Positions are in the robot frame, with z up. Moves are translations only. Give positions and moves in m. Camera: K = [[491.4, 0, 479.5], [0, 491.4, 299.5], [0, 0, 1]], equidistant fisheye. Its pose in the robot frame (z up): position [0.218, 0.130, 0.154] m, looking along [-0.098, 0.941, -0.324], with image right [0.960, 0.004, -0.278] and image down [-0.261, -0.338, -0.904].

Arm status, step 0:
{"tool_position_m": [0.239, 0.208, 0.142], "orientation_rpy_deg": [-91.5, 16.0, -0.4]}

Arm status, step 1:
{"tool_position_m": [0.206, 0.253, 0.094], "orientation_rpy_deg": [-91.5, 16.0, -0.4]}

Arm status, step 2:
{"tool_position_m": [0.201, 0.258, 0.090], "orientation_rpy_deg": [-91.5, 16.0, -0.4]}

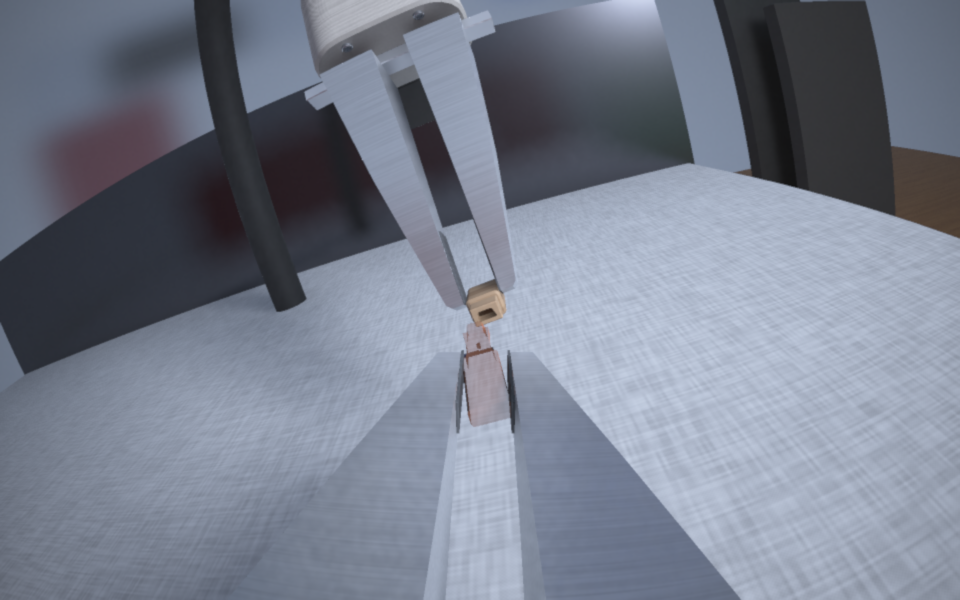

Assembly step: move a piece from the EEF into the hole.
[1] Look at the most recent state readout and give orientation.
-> [-91.5, 16.0, -0.4]
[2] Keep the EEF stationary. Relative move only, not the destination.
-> [0.000, 0.000, 0.000]
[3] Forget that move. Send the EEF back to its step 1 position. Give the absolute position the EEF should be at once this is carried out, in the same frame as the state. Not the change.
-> [0.206, 0.253, 0.094]
